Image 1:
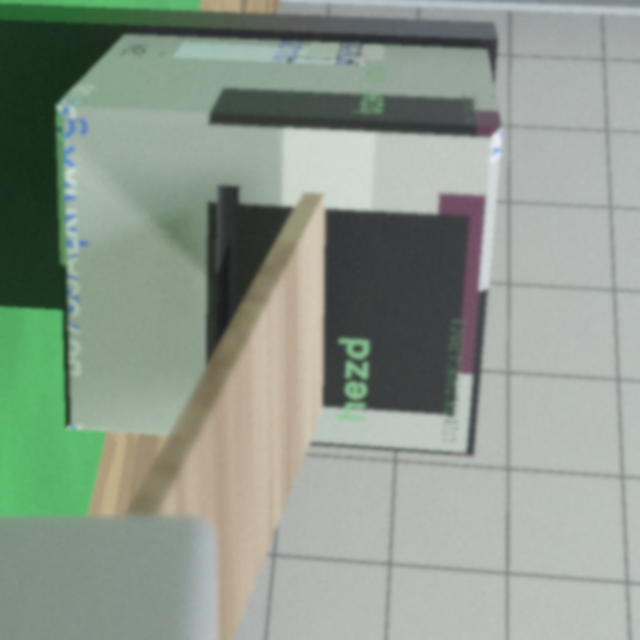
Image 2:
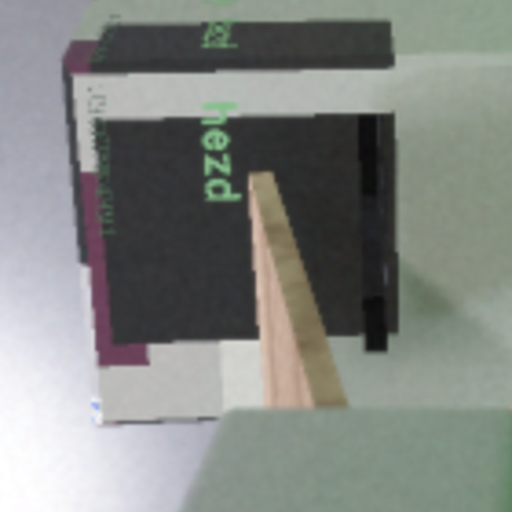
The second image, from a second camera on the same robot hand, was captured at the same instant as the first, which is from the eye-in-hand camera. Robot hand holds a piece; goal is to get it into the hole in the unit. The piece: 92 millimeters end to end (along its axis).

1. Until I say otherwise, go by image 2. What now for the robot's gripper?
Swing the piece's back end 7° to the left and 5° away from the viewer, pivoting on its leading end. Shift the piece 10 mm to the right and 3 mm toward the viewer. Then slide it straight in.
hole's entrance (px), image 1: (226, 295)
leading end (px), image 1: (313, 304)
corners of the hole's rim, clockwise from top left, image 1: (217, 184), (240, 185), (235, 400), (214, 399)
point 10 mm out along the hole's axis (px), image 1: (215, 329)
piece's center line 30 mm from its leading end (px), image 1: (245, 453)
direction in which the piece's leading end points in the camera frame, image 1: [0.24, -0.42, 0.87]
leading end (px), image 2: (268, 301)
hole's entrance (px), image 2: (373, 236)
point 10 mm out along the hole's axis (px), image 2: (376, 279)
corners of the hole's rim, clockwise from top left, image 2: (358, 113), (383, 113), (388, 352), (364, 353)
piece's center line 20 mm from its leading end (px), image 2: (290, 385)
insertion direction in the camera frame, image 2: [-0.12, -0.35, 0.93]
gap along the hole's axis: 8 mm
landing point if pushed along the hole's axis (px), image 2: (271, 265)
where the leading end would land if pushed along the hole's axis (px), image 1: (318, 277)
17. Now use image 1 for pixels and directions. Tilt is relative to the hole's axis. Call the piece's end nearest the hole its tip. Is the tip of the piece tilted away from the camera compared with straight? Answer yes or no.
no
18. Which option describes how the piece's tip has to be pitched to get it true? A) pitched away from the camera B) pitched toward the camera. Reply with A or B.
A
